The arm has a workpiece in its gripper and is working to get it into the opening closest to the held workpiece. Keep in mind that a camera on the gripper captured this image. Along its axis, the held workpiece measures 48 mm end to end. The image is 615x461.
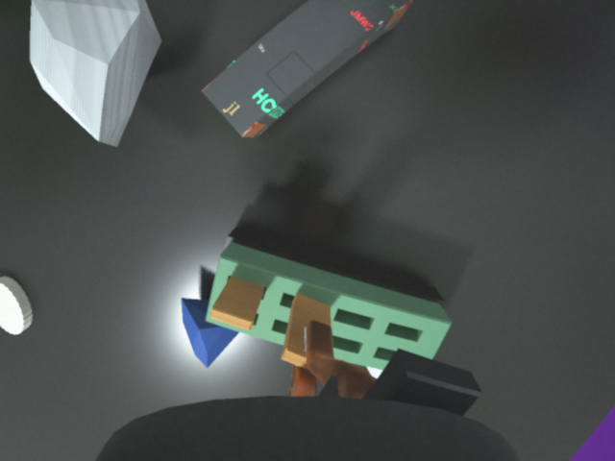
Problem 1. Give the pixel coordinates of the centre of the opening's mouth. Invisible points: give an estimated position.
x=300, y=304

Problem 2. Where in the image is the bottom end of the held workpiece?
x=311, y=303

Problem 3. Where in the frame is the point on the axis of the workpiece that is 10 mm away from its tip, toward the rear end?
x=310, y=313

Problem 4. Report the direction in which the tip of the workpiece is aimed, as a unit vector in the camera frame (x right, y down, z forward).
[0.04, -0.21, 0.98]

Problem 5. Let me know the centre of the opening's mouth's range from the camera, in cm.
15.6 cm

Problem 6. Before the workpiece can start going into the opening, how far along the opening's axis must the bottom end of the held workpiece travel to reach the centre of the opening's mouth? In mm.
0 mm

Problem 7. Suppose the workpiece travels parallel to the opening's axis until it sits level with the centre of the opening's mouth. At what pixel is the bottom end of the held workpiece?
x=311, y=302

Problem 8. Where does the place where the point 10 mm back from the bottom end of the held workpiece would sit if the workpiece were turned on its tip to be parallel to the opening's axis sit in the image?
x=310, y=314

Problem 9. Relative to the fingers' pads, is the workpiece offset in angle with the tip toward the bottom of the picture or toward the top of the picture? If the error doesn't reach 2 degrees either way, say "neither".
down

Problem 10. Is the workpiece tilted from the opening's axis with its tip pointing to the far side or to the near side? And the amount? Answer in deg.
far side, 2.7 degrees

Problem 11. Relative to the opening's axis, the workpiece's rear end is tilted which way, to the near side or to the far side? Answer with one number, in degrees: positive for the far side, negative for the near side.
-2.7

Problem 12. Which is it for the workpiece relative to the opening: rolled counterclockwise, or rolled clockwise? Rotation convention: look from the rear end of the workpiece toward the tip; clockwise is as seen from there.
clockwise

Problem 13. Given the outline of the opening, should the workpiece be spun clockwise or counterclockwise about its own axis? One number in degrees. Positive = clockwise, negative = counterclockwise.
-6.6

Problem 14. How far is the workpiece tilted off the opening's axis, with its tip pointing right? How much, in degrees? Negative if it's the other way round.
0.8

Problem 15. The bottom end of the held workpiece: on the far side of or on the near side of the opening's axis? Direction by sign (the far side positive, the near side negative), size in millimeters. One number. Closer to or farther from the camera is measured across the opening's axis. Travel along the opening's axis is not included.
-1

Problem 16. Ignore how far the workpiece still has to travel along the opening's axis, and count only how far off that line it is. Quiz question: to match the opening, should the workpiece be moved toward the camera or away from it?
Away from it
